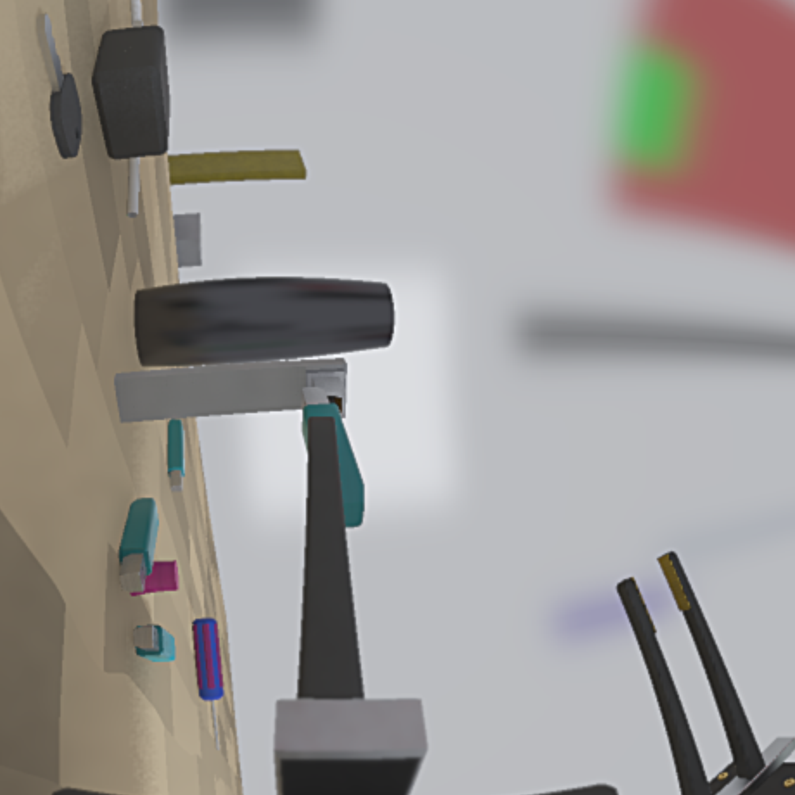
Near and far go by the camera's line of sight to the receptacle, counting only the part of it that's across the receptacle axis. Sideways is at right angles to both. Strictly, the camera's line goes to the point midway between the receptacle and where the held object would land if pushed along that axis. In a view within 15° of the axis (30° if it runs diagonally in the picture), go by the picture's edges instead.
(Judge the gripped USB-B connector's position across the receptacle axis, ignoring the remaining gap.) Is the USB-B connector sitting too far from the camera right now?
No

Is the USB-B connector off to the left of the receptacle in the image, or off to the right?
It's off to the left.

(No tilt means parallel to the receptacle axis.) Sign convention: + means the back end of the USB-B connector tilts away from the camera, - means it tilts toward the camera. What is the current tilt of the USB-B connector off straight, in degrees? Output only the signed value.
+7

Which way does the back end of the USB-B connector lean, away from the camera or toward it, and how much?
Away from the camera, 7 degrees.

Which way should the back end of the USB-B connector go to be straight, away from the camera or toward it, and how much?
Toward the camera, 7 degrees.
